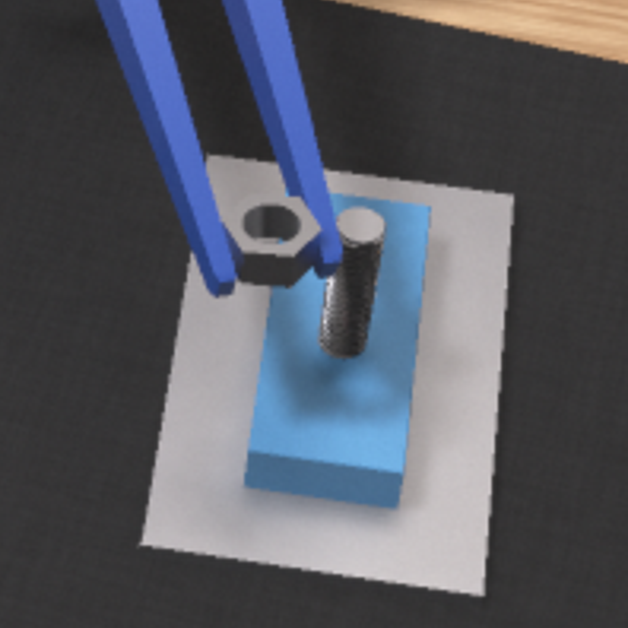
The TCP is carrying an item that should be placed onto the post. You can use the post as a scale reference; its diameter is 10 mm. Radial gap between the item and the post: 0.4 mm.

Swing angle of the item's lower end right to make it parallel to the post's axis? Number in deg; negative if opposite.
-2

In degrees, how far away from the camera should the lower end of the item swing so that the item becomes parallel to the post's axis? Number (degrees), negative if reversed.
3

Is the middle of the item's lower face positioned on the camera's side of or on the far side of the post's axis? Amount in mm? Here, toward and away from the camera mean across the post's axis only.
20 mm to the camera's side

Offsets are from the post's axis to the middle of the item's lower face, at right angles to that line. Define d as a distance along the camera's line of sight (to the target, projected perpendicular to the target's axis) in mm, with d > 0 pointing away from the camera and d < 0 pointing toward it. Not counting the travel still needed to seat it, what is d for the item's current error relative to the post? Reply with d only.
-20
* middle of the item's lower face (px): (269, 257)
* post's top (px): (360, 224)
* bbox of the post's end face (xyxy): [335, 206, 385, 242]
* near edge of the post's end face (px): (358, 242)
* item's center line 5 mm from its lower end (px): (270, 237)
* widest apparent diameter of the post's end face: 50 px
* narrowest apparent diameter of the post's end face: 36 px
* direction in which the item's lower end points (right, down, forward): [0.03, 0.72, 0.69]
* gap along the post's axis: 8 mm
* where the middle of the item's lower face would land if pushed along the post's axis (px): (265, 286)
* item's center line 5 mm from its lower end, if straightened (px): (271, 238)
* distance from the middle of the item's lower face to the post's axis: 25 mm
